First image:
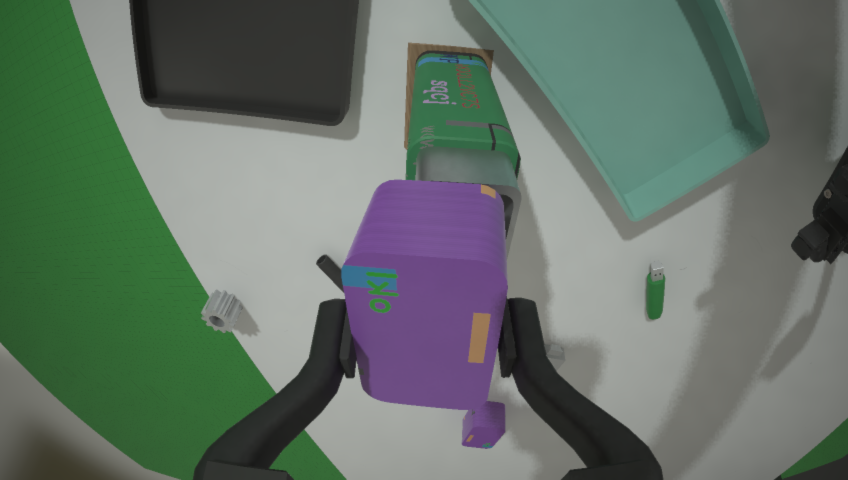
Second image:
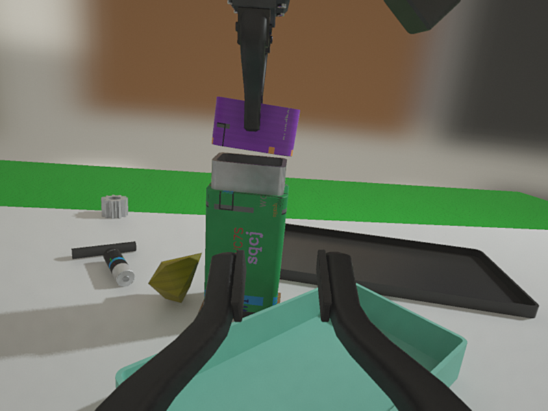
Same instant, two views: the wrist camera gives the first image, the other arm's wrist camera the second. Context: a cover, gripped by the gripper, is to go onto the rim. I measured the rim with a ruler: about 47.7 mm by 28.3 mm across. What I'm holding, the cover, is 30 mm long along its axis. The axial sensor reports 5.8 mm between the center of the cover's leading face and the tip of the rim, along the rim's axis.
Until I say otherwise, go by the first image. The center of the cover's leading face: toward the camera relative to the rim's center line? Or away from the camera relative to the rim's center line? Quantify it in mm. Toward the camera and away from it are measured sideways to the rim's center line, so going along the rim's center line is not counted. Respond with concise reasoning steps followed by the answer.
The first image: leading end at (436, 264), rim at (460, 252)
The second image: leading end at (252, 148), rim at (250, 159)
Let g be the gap along the axis, d the offset away from the first image's camera, and s the offset to the right in the first image
s ≈ -7.0 mm
In the first image it looks 3.0 mm out along the axis: 0.67 g + 0.74 d + 0.03 s = 3.0
In the second image it looks 7.2 mm out along the axis: 0.97 g - 0.22 s = 7.2
Solving: g = 5.8 mm, d = -0.9 mm
Answer: toward, 0.9 mm
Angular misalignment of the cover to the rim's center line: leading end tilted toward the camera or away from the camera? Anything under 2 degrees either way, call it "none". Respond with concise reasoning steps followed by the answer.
Leading end at (436, 264)
20 mm back along its center line: (428, 316)
If it were straight, that would be at (437, 320)
The difference has a component of 4.0 px toward the camera
At about 2.56 px/mm, that's 4.0 / 2.56 = 1.6 mm
Its back end leans asin(1.6 / 20) = 5° that way, so its leading end points away from the camera
Answer: away
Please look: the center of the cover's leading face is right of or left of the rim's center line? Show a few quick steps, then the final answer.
Leading end at (436, 264), rim at (460, 252)
Gap along the axis ≈ 5.8 mm
Pushed straight on, it lands at (436, 251)
Its miss has a component of 24.1 px left
Scale that way ≈ 3.46 px/mm
Offset = 24.1 / 3.46 = 7.0 mm
Answer: left
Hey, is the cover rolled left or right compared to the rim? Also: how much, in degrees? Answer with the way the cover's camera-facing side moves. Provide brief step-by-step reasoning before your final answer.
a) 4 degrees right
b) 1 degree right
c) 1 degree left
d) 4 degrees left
Across its leading end, its midline runs from (377, 260) to (496, 269)
Matched to the rim, that would run from (377, 257) to (496, 272)
So it's rolled about 4° left
Answer: d
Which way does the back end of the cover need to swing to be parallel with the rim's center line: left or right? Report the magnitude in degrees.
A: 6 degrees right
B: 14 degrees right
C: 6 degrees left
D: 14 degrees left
A
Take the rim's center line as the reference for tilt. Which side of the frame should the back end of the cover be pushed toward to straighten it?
Right
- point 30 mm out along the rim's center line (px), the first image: (466, 335)
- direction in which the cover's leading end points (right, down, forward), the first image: [0.13, -0.59, 0.79]
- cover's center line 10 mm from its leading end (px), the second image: (254, 133)
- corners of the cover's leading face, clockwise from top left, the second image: (209, 144), (217, 141), (289, 152), (293, 157)
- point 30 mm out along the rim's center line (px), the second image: (253, 113)
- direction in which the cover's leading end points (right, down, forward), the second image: [-0.15, 0.96, 0.24]
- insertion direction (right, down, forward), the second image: [-0.08, 0.94, 0.34]
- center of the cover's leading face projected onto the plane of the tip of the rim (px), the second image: (252, 157)
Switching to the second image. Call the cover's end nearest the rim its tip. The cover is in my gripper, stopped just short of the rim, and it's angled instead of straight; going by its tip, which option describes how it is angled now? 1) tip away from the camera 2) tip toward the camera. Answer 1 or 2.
2
